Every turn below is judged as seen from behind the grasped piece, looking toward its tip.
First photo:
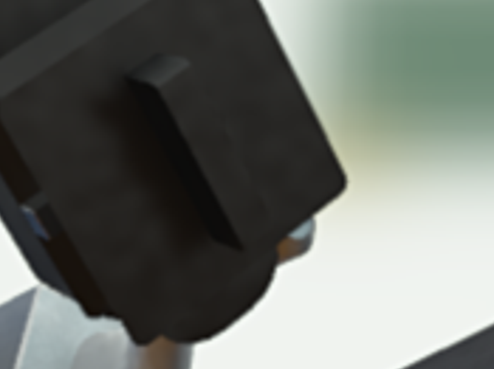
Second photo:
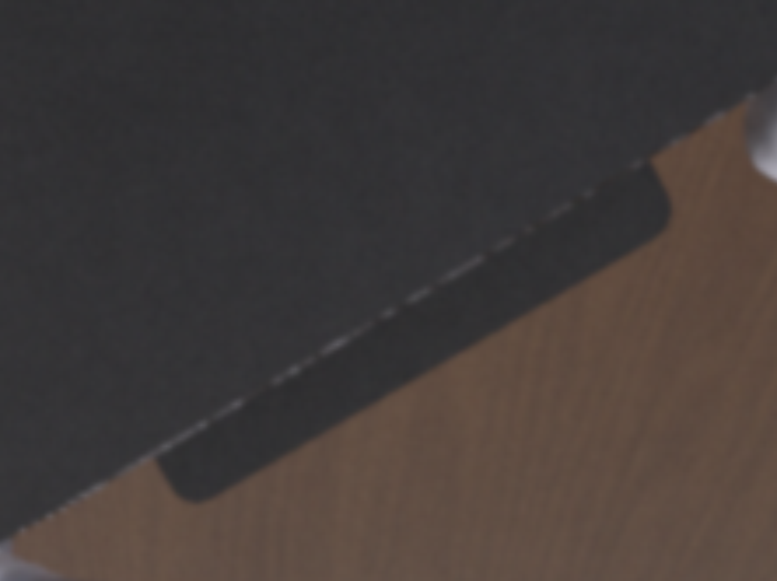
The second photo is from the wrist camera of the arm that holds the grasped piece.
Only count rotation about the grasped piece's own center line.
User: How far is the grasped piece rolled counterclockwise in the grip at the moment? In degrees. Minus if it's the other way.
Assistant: +31
